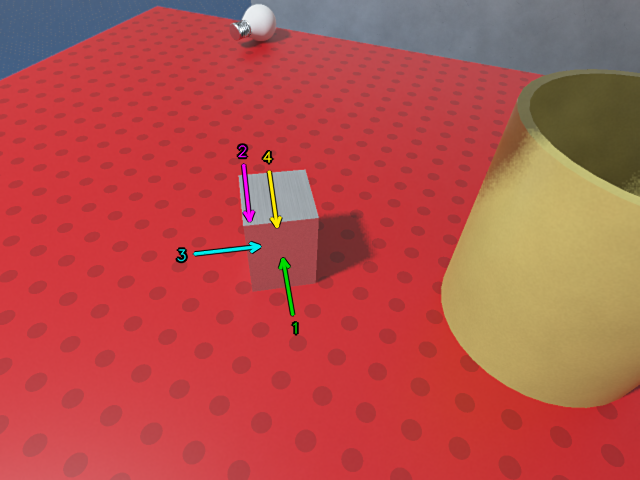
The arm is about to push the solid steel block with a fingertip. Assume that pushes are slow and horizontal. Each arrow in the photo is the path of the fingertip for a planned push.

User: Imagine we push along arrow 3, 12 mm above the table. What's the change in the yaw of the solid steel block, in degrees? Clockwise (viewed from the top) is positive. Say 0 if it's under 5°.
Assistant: 0

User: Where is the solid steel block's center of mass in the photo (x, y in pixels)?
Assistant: (278, 231)
